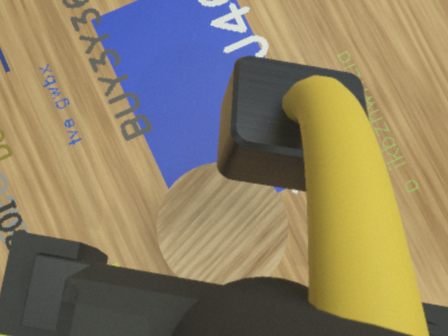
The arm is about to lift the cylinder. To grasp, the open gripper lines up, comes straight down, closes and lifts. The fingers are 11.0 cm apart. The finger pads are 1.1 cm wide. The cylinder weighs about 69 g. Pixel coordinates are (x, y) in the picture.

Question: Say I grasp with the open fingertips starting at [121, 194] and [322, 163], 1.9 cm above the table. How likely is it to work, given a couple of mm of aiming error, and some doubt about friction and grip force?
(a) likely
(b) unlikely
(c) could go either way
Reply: c
